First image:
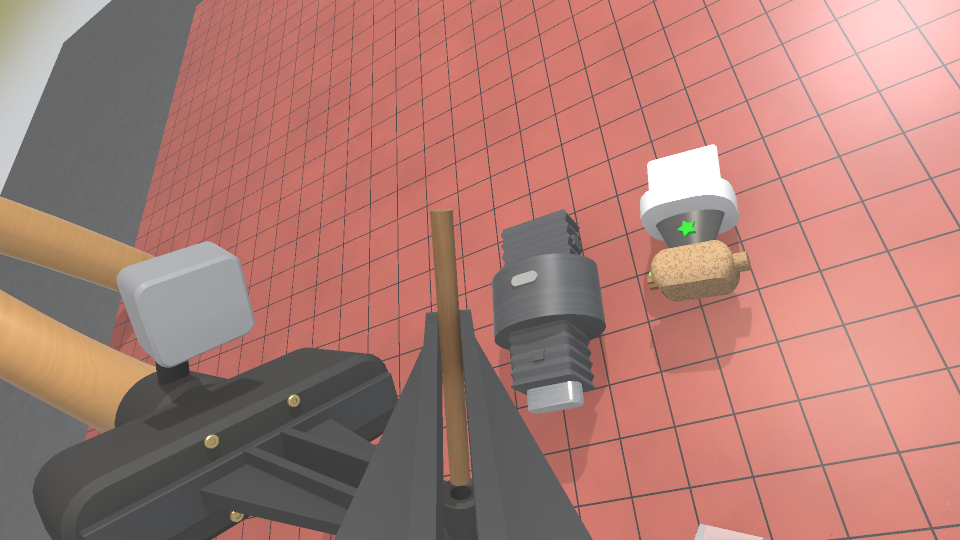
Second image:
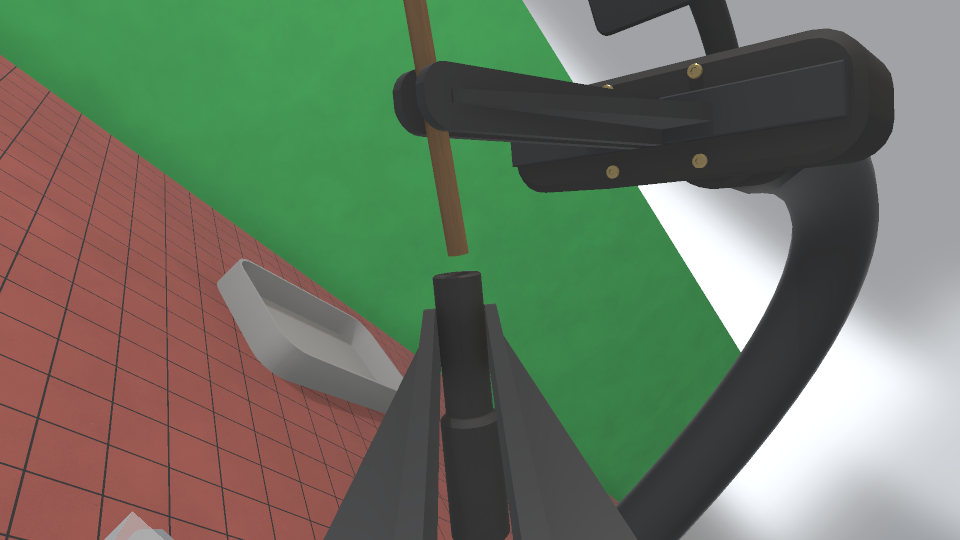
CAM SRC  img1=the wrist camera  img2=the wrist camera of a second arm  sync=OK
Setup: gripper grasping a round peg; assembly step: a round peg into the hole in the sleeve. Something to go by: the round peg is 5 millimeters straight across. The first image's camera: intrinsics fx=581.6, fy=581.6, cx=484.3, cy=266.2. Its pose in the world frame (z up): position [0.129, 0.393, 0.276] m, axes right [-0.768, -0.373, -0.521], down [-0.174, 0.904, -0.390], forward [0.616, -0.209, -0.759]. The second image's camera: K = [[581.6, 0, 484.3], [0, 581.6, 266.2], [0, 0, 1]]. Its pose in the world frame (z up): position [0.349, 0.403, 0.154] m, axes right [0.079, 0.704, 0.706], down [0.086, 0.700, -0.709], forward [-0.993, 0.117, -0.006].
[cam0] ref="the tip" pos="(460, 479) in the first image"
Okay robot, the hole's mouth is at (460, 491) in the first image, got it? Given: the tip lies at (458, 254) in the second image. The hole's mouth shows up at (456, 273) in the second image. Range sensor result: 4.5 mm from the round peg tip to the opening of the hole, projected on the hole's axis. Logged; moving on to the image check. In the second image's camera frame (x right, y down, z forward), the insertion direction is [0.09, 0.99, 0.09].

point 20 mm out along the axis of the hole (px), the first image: (455, 422)
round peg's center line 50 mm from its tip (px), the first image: (446, 282)
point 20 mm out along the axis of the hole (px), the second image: (448, 188)
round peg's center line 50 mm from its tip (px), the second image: (420, 33)
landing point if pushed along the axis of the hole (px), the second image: (460, 273)
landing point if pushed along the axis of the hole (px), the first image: (461, 494)
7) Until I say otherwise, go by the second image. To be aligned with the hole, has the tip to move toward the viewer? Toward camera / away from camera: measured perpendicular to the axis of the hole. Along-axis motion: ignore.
yes
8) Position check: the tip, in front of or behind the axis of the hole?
behind
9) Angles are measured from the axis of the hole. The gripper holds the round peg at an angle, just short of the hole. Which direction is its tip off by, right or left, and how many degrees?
Right, 4.4 degrees
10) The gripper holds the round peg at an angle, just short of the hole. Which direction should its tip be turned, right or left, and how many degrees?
Left, 4.4 degrees
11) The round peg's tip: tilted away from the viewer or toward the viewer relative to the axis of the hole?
away
